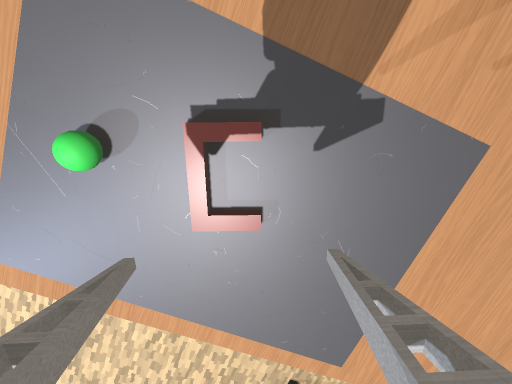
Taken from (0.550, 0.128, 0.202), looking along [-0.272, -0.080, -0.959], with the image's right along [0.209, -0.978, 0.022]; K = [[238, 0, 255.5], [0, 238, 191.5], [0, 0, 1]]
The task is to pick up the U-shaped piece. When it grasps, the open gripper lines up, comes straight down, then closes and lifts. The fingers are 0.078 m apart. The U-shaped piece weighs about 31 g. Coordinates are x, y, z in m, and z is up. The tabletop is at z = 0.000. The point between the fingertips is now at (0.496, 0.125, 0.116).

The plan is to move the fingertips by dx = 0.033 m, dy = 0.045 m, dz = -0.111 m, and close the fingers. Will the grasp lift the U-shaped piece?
No.

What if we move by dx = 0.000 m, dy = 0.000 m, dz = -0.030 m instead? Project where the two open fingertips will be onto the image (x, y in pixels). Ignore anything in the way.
(162, 230) and (309, 223)

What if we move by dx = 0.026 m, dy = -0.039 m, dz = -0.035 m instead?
(245, 195) and (391, 189)

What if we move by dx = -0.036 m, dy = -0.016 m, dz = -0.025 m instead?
(181, 297) and (322, 291)

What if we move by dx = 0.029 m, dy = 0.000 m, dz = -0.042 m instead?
(174, 173) and (318, 167)
